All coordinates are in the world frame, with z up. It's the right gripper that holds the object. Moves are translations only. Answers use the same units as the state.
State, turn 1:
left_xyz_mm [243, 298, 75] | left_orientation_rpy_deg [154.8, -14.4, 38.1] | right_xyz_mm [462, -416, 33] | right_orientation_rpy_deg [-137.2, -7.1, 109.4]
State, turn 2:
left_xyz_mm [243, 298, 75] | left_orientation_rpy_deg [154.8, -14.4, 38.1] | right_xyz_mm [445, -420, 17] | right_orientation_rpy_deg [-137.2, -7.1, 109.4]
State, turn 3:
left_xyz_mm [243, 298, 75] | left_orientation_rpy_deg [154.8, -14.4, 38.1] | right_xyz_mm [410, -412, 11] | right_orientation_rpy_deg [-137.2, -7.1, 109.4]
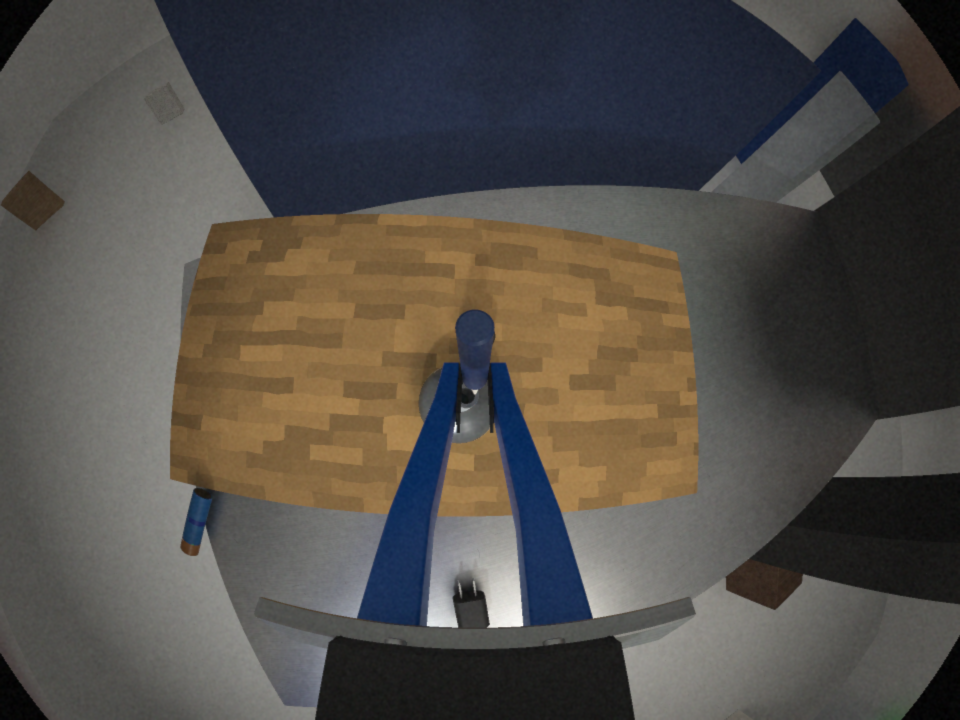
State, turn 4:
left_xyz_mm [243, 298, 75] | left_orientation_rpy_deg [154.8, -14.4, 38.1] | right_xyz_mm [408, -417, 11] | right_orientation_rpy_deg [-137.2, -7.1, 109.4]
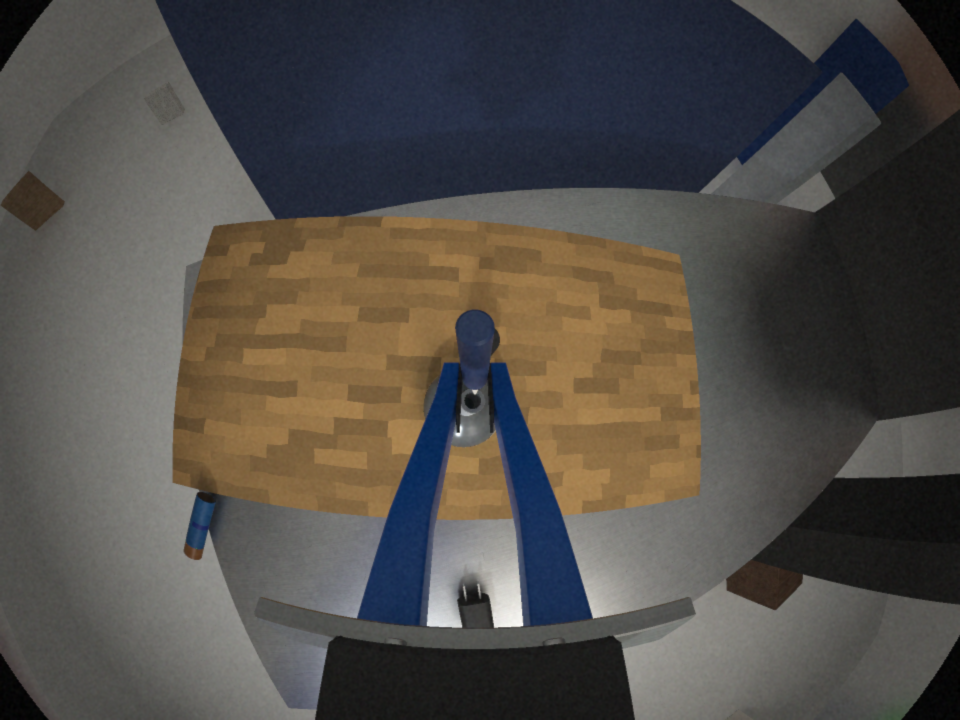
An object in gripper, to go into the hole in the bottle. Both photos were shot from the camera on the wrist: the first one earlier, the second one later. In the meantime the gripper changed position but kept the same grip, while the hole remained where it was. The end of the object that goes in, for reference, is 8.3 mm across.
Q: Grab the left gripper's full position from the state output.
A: [243, 298, 75]
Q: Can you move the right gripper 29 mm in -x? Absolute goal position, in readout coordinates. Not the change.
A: [379, -417, 11]
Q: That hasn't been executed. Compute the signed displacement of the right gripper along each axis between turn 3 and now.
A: [-2, -5, 0]
